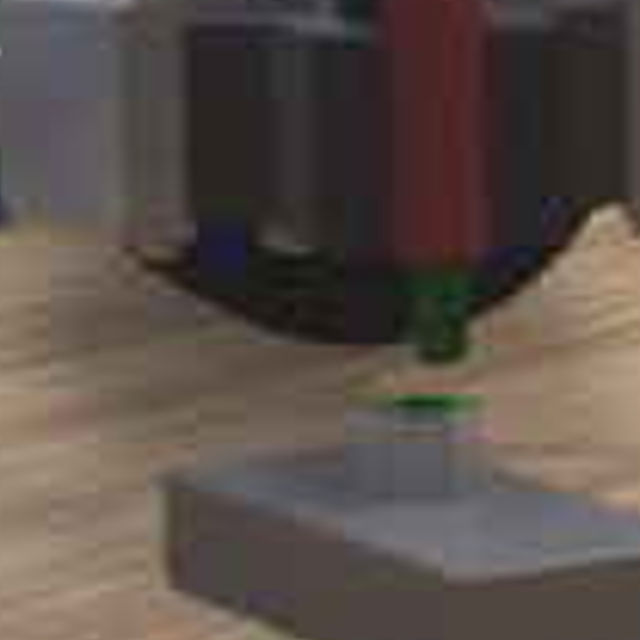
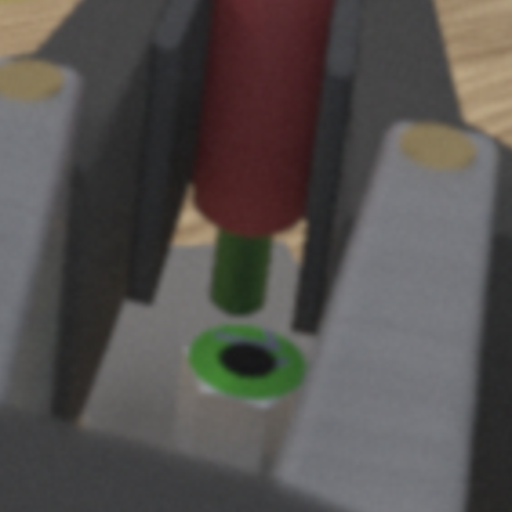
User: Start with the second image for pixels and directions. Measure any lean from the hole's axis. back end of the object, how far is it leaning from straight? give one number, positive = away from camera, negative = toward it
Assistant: -3°
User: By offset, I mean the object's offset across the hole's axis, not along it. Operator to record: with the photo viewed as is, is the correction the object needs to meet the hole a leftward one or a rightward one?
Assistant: Rightward
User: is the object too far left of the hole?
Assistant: yes
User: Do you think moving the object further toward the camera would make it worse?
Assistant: No
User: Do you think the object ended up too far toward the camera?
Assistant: No
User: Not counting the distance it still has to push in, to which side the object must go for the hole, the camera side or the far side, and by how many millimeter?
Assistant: To the camera side, 1.5 mm.
